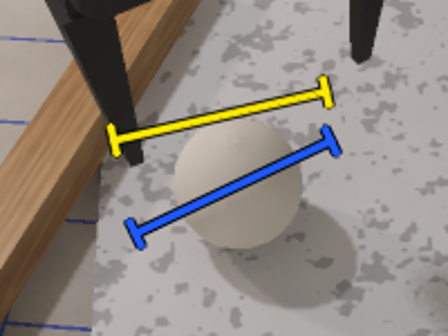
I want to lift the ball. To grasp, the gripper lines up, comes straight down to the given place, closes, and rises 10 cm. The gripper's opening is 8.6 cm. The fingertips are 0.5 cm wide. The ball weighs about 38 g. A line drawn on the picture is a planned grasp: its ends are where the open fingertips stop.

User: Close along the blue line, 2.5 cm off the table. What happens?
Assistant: It's held firmly, and lifts cleanly.
